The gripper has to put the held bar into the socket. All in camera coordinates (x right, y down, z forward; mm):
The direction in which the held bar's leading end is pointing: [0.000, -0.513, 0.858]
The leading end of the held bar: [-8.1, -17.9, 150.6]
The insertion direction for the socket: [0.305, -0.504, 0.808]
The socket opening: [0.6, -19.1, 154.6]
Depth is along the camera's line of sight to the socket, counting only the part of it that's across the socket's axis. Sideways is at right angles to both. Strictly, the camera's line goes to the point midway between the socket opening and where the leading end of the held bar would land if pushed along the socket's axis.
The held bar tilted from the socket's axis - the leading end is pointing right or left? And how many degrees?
Left, 13.8 degrees

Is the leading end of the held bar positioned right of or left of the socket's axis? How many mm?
Left, 6.4 mm

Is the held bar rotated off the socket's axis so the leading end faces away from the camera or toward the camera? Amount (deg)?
Away, 11.4 degrees
